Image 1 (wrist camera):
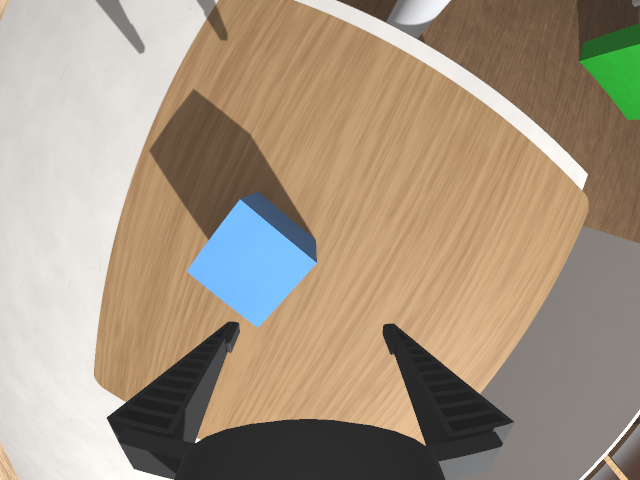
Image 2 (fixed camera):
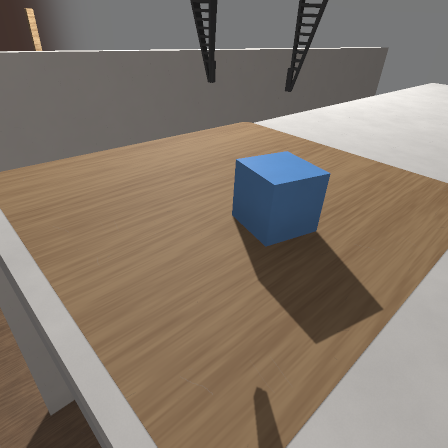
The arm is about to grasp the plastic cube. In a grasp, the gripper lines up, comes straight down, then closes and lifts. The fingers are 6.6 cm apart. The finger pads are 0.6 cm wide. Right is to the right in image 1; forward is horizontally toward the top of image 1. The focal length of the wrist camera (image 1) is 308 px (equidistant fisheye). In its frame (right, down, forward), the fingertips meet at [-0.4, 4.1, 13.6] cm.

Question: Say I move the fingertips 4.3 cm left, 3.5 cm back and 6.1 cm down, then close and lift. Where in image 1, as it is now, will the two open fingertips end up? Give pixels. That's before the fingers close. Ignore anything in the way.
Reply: [205, 325] and [297, 329]

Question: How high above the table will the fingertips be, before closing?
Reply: 6.6 cm

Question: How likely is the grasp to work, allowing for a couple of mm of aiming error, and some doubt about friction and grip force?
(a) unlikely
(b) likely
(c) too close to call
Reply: a

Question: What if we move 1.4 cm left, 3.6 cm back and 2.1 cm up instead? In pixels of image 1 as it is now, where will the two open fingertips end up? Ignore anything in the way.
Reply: [211, 412] and [353, 418]

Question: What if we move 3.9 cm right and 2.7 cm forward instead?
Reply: [324, 273] and [466, 272]
